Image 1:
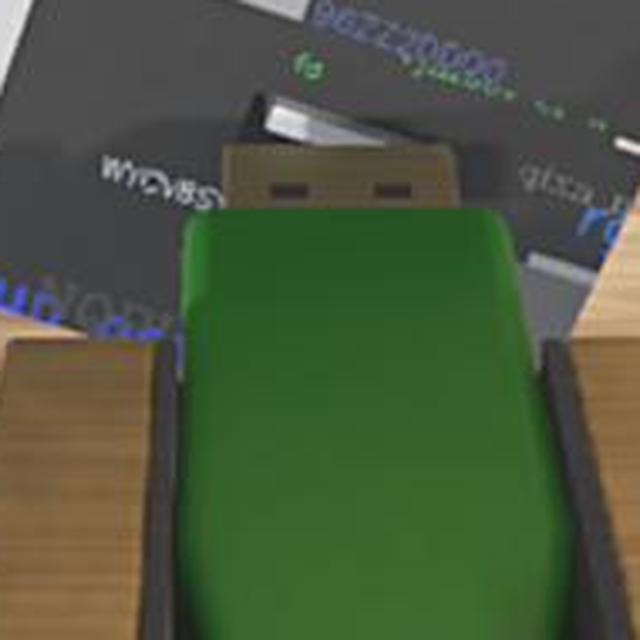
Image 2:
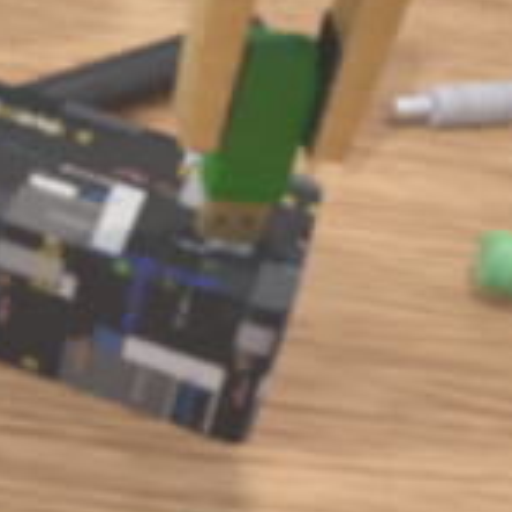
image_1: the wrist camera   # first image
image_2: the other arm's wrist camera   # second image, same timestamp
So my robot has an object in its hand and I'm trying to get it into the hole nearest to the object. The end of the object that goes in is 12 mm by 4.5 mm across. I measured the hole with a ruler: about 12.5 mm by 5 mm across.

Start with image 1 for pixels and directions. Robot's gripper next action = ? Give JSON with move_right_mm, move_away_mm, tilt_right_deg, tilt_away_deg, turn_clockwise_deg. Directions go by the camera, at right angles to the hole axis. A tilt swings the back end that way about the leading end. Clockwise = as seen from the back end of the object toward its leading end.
{"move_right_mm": 0.8, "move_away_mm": 0.0, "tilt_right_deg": 0, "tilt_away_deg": 0, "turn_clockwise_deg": 20}
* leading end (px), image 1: (336, 181)
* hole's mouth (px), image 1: (349, 165)
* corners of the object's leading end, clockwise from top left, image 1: (223, 143), (450, 143), (447, 219), (223, 219)
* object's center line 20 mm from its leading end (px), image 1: (351, 372)
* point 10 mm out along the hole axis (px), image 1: (356, 251)
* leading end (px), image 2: (226, 234)
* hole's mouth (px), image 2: (228, 241)
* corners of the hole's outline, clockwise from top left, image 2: (200, 224), (261, 243), (256, 259), (195, 239)
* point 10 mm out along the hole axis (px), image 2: (239, 203)
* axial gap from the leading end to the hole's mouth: 1.9 mm
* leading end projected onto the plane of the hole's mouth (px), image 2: (224, 241)
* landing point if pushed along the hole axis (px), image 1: (335, 166)
